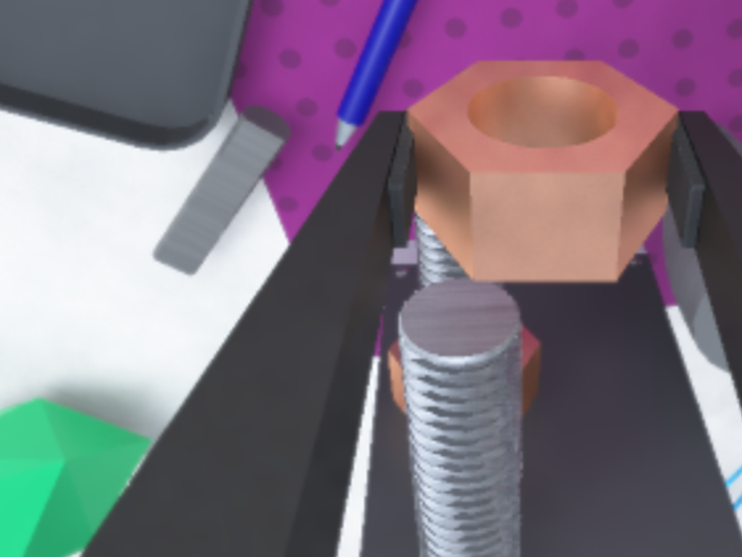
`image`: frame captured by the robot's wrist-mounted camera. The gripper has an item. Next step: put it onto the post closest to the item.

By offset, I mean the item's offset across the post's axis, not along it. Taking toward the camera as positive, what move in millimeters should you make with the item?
2 mm

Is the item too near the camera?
No
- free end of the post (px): (459, 315)
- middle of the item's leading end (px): (540, 211)
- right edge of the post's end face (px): (517, 314)
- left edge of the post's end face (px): (401, 316)
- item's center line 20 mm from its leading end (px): (543, 111)
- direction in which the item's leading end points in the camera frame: [0.00, 0.85, 0.52]
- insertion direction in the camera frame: [0.00, 0.85, 0.52]
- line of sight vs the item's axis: 55 degrees
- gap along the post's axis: 22 mm
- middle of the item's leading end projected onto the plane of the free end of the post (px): (538, 306)
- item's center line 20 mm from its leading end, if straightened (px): (543, 111)
